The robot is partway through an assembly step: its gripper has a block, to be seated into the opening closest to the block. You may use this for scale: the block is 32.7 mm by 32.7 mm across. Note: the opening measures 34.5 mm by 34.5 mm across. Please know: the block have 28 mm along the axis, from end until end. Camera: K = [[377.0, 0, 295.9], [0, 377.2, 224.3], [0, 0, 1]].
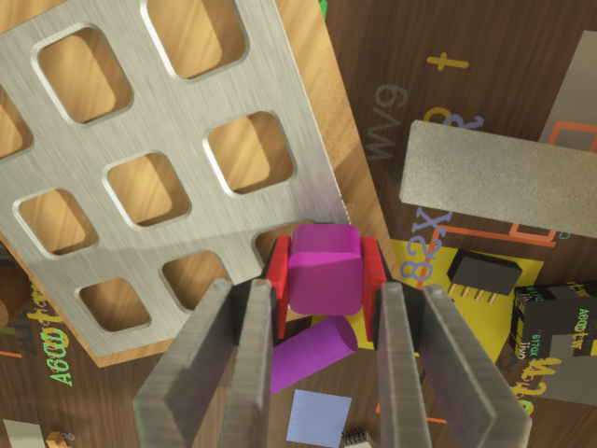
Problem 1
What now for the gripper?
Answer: Turn the block 19.1 degrees anticlockwise, as seen from its rear end. Move the block 16.5 mm to the left and 7.2 mm further from the camera. Then guide it straight in.

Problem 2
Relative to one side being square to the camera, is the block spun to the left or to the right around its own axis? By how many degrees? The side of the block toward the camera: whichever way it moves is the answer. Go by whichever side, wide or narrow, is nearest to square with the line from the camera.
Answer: 0.1 degrees left

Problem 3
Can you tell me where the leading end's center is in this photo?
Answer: (325, 253)

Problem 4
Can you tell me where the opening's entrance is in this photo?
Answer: (293, 256)

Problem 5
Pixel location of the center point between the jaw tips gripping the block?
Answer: (325, 260)

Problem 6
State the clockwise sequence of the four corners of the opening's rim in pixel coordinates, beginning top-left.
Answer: (250, 237), (313, 218), (334, 274), (275, 290)

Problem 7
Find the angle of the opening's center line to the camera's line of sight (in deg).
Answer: 30.7

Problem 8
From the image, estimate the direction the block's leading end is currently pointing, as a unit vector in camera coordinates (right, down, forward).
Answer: [0.08, -0.44, 0.90]

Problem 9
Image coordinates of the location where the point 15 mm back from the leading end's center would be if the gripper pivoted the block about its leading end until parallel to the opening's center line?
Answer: (325, 269)

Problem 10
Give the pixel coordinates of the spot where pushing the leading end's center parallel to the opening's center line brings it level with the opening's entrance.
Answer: (325, 247)
